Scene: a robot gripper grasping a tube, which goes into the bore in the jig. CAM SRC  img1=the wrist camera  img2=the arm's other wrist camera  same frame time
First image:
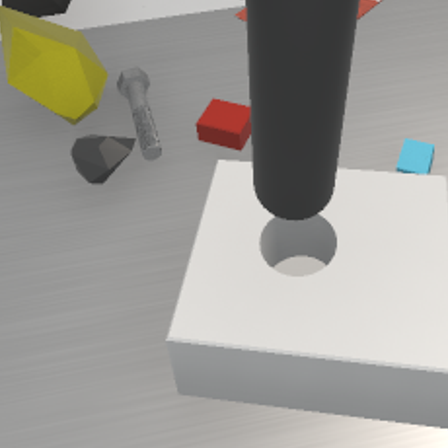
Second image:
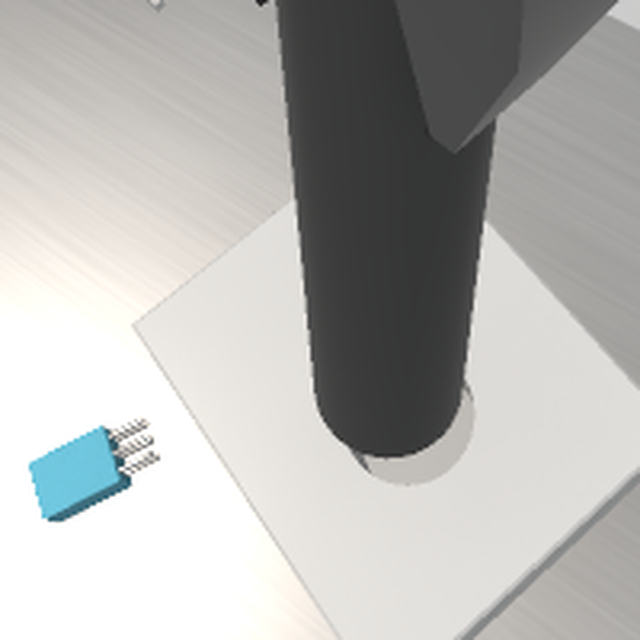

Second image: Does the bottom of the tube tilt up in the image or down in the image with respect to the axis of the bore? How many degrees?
down, 13 degrees

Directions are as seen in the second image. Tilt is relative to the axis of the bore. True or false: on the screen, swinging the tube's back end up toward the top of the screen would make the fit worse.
True

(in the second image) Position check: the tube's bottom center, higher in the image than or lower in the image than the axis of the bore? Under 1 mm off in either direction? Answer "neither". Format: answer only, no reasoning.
neither

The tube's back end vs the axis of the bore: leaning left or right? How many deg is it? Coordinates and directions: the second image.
right, 8 degrees

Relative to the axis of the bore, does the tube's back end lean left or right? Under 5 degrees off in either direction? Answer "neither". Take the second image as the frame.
right
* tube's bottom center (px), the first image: (293, 180)
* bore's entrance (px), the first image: (298, 241)
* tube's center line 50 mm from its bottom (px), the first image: (298, 79)
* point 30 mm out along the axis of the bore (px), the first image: (293, 172)
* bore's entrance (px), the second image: (407, 413)
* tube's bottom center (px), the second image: (388, 383)
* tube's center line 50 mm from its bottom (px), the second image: (390, 208)
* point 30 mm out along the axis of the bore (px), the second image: (385, 377)
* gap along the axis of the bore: 26.3 mm
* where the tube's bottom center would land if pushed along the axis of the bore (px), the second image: (407, 414)
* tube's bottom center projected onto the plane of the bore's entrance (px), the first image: (297, 241)
